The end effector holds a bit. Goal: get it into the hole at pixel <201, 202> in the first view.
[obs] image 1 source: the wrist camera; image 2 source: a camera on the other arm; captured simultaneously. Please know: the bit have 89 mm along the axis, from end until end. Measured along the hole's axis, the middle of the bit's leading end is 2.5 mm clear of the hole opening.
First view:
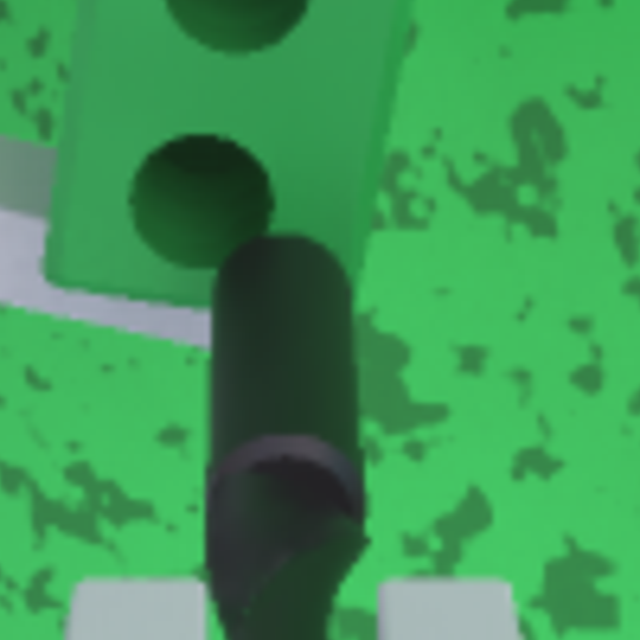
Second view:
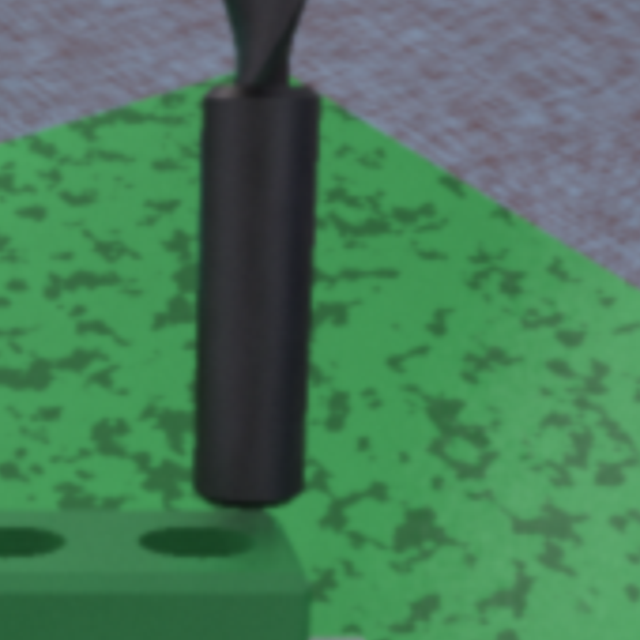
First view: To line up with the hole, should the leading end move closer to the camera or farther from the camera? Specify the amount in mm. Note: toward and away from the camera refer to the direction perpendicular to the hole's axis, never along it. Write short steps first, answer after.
The first view: leading end at (281, 292), hole at (201, 202)
The second view: leading end at (247, 499), hole at (196, 541)
Let g be the gap along the axis, d the offset away from the first view's camera, and s the offset to the right in the first view
s ≈ 6.8 mm
In the first view it looks 6.7 mm out along the axis: 0.36 g + 0.93 d - 0.04 s = 6.7
In the second view it looks 4.5 mm out along the axis: 0.96 g + 0.05 d + 0.26 s = 4.5
Solving: g = 2.5 mm, d = 6.5 mm
So: 6.5 mm closer
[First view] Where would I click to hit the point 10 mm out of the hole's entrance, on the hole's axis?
(198, 248)
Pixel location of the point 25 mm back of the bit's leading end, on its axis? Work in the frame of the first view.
(284, 422)
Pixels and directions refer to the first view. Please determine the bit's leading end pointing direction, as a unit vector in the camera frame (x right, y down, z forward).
[-0.01, -0.47, 0.88]
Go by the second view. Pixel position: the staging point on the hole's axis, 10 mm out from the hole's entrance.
(199, 441)
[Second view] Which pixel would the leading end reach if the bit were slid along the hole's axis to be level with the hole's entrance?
(246, 522)
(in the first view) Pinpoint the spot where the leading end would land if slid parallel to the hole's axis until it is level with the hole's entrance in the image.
(281, 280)
